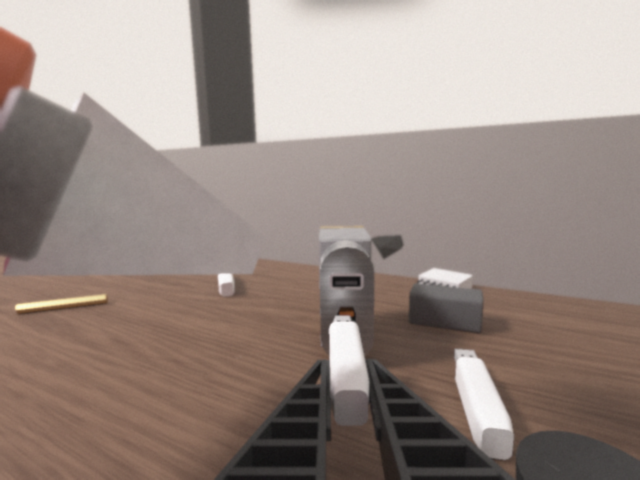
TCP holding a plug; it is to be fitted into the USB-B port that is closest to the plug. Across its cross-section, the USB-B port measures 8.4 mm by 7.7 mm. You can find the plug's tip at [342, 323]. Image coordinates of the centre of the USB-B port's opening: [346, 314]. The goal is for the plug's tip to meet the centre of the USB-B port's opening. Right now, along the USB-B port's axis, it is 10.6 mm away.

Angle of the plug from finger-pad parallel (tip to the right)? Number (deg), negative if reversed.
0

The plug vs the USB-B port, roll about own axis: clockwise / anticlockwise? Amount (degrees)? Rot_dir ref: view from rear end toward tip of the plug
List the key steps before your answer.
Across its tip, its midline runs from [333, 323] to [352, 323]
Matched to the USB-B port, that would run from [333, 323] to [352, 323]
So it's rolled about 0°
=> 0°

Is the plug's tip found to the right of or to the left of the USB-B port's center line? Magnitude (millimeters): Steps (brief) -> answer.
Tip at [342, 323], USB-B port at [346, 314]
Gap along the axis ≈ 10.6 mm
Pushed straight in, it lands at [341, 313]
Its miss has a component of 4.9 px to the left
Scale that way ≈ 2.22 px/mm
Offset = 4.9 / 2.22 = 2.2 mm
=> 2.2 mm left
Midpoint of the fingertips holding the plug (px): [346, 364]
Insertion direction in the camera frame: [0.02, -0.19, 0.98]
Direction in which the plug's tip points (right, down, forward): [0.02, -0.19, 0.98]
